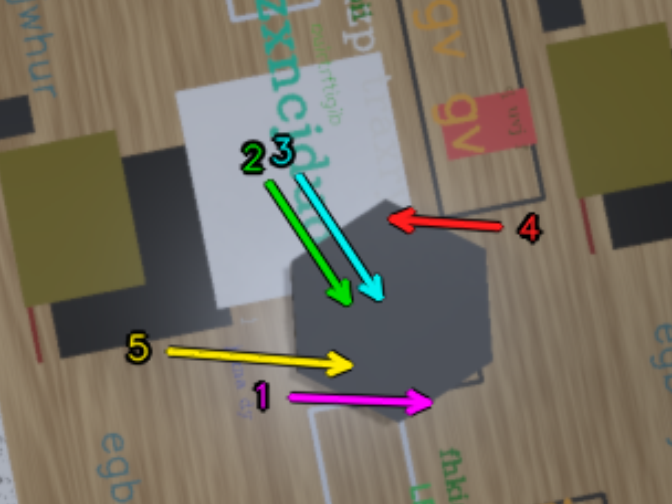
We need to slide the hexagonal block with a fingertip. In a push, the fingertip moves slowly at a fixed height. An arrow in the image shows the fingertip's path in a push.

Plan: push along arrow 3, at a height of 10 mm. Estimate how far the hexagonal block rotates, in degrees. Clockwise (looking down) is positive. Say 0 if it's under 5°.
0
